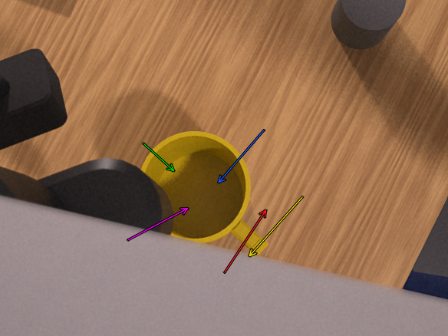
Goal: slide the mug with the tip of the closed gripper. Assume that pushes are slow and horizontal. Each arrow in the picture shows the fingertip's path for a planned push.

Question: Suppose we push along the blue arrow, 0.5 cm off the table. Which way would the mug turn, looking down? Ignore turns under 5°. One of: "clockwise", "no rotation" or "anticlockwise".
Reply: no rotation
